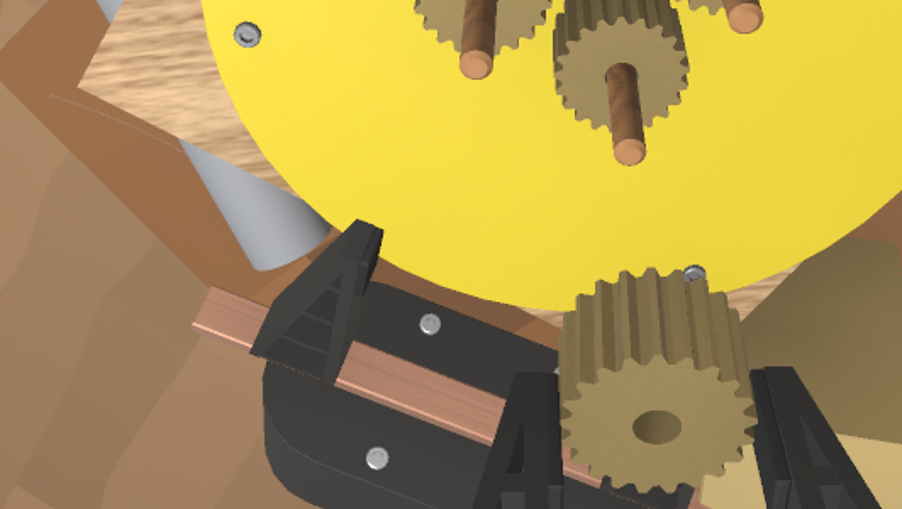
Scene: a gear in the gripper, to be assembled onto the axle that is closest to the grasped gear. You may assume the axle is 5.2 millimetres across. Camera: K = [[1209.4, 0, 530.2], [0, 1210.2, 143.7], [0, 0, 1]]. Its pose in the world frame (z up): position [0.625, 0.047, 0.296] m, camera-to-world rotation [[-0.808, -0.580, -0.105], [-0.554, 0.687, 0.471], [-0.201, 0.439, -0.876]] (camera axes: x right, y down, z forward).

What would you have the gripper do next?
It's lined up and straight, so guide it straight on.

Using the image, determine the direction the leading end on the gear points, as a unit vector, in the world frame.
[0.22, -0.01, -0.98]

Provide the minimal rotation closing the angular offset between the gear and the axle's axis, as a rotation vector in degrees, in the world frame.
[1, -1, 0]

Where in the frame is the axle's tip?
(630, 155)

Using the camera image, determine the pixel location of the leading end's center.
(650, 337)

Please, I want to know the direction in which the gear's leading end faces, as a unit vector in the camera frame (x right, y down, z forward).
[0.03, -0.56, 0.83]

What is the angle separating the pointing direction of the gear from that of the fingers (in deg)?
2.7°

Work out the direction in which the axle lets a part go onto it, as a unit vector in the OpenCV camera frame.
[0.00, -0.56, 0.83]

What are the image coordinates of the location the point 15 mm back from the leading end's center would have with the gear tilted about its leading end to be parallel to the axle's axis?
(660, 425)

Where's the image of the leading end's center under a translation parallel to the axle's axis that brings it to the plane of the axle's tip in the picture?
(630, 156)

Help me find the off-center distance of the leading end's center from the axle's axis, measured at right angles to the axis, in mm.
0.2 mm
